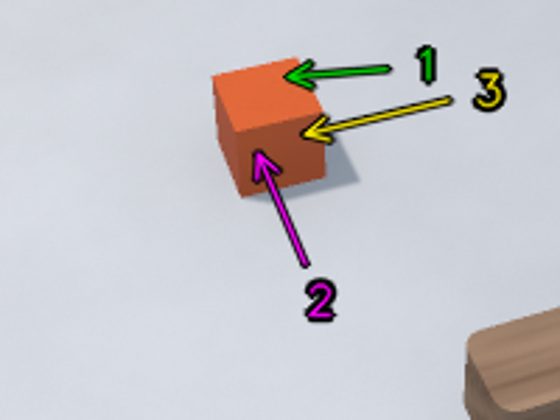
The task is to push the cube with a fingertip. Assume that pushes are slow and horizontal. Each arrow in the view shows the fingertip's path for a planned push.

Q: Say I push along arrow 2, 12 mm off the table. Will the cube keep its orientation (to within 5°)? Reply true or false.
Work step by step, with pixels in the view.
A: The push goes from (305, 264) to (258, 154).
In the view, it goes mostly up.
The center of mass is at (269, 126).
The push's line passes left of the center of mass.
Pushing up, left of the center of mass, turns it clockwise.
Answer: false
